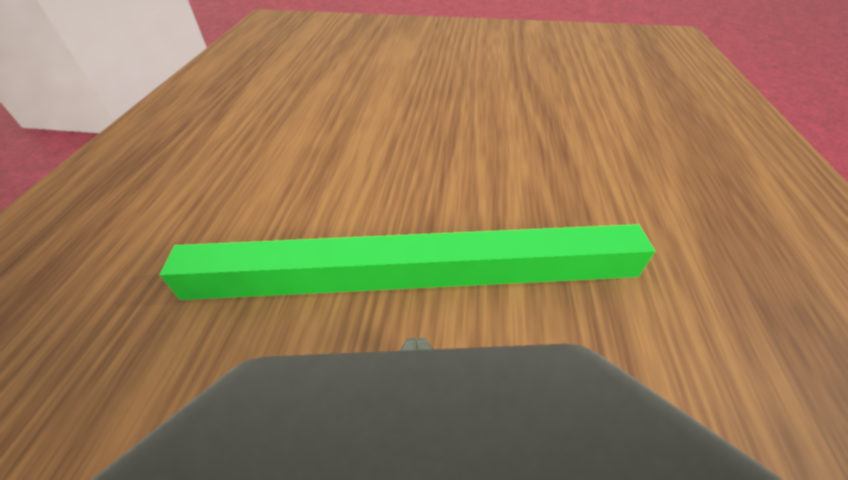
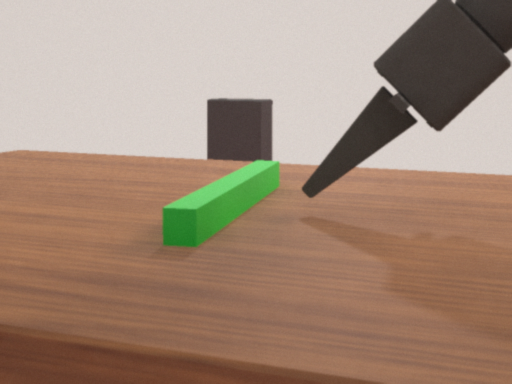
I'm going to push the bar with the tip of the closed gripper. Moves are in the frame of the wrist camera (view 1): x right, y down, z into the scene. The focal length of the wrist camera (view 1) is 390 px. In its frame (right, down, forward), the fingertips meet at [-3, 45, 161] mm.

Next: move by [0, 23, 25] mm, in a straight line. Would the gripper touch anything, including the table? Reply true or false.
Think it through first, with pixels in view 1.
Path of the gripper's tip: [416, 348] to [417, 382]
Height above the table: 13 mm to -21 mm
After 10 mm, a finger hits the table at [419, 368].
Answer: true
